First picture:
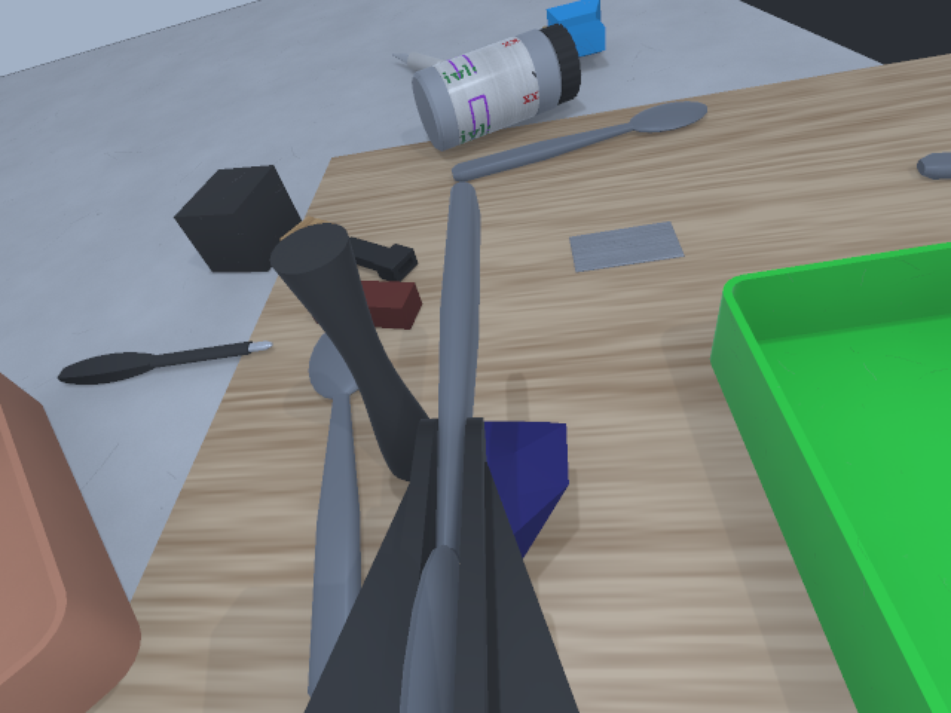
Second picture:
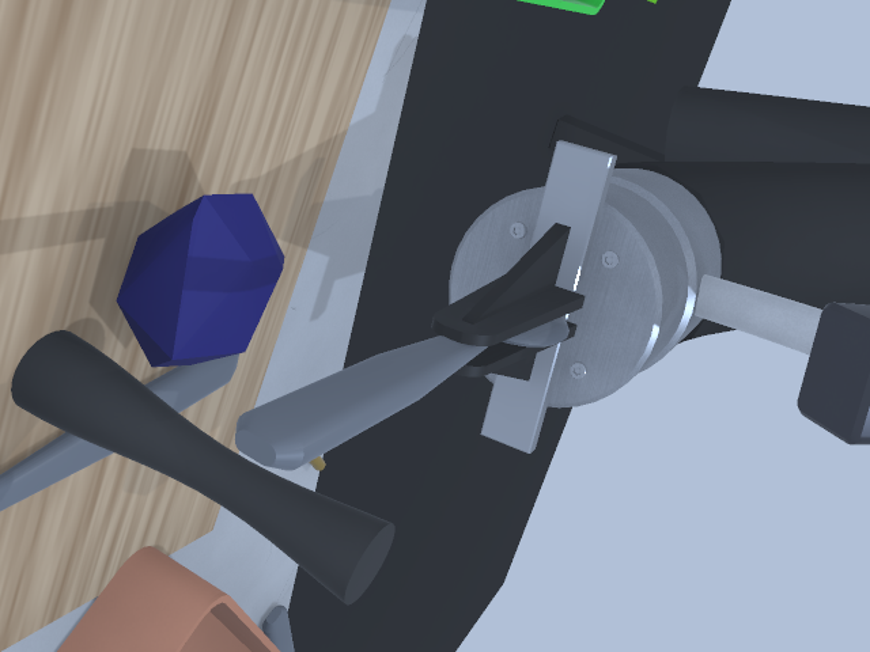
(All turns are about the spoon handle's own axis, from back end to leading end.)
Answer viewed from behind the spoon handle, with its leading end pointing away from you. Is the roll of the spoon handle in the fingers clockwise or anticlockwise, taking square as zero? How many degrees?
Anticlockwise, 7 deg
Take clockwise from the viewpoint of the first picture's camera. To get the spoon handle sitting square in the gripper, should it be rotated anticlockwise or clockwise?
Clockwise
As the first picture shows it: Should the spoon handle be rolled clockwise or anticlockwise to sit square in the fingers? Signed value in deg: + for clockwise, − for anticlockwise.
7
